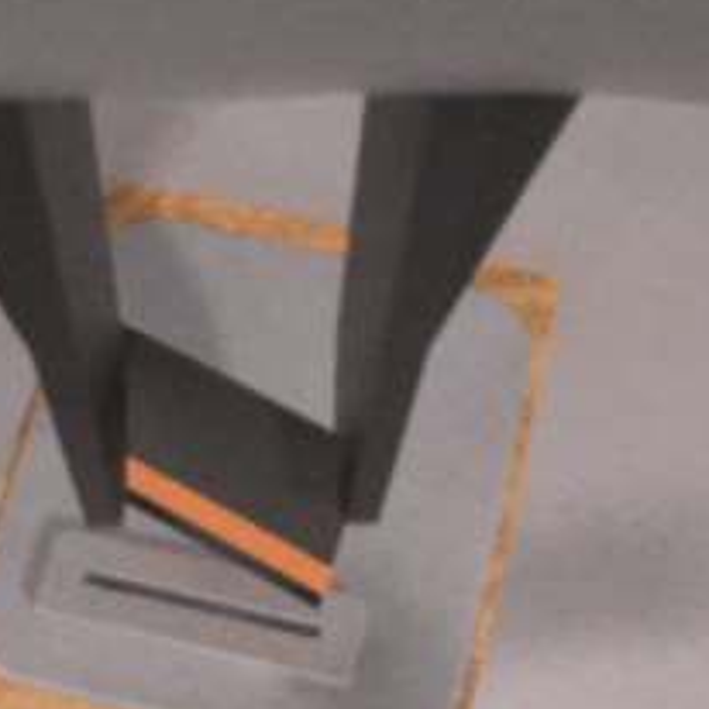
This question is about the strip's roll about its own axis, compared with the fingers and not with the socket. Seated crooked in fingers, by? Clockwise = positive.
+31°

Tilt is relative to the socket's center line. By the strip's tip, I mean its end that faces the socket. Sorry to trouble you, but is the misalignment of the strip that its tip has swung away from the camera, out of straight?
No

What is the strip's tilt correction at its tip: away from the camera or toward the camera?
The tip needs 4° away from the camera.

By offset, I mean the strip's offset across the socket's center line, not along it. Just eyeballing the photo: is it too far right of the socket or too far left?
It's too far right.

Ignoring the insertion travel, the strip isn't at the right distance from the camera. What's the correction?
Bring it closer to the camera.

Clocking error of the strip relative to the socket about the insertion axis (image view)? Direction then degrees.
CW 16 deg

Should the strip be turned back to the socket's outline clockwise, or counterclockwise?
counterclockwise

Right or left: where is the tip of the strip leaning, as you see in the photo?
left

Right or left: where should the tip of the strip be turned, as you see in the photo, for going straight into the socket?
right

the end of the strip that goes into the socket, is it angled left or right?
left
